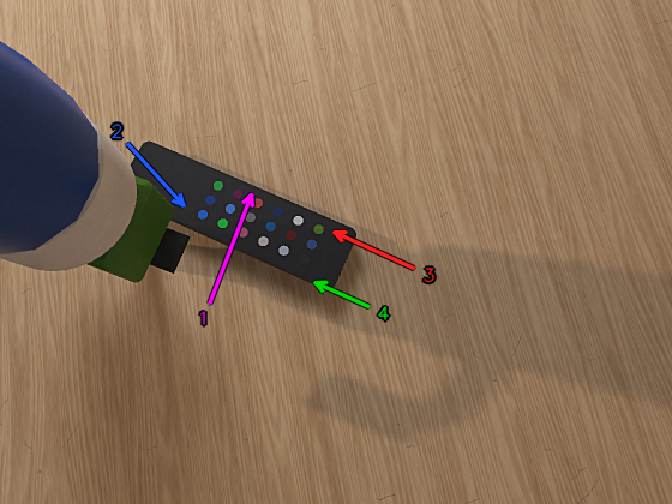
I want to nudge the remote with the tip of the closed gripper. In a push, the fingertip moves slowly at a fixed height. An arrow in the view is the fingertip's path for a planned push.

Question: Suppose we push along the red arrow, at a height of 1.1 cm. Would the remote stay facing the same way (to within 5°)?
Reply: Yes
